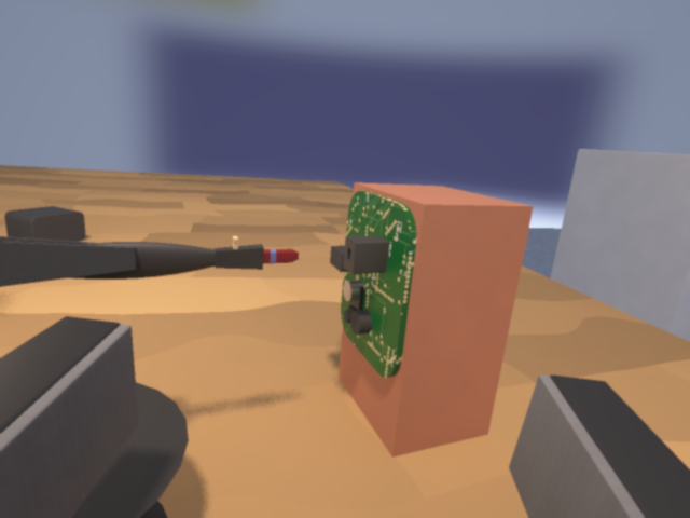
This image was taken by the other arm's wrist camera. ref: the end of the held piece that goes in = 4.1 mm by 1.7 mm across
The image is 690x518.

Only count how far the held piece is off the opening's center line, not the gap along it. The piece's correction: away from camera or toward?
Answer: Away from the camera.
